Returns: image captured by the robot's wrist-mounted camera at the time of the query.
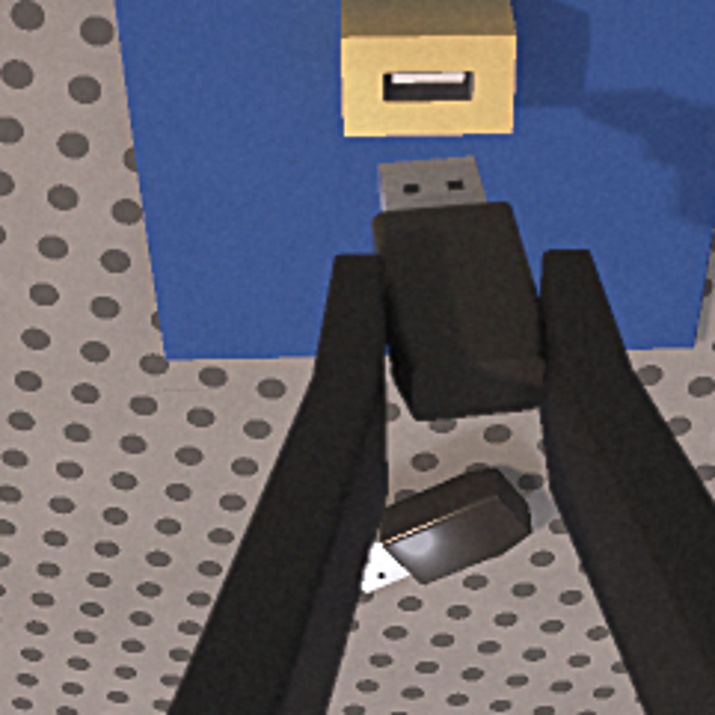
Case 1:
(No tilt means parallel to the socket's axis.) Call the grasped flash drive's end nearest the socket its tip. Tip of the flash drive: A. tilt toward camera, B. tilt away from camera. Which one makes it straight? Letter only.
B
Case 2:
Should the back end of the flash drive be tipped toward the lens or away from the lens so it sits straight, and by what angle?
Toward the lens, 2.4°
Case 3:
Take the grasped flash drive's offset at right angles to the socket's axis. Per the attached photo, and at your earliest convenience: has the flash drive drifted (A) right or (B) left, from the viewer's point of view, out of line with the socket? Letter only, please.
B
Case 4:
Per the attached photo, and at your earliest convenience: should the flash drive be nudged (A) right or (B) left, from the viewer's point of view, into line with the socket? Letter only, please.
A
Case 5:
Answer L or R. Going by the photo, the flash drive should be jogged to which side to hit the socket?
R
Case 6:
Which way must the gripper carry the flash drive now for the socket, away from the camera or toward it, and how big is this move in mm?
Away from the camera, 1.4 mm.
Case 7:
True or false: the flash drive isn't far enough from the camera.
True
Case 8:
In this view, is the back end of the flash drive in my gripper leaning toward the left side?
No
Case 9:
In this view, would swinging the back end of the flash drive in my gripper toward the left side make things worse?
No
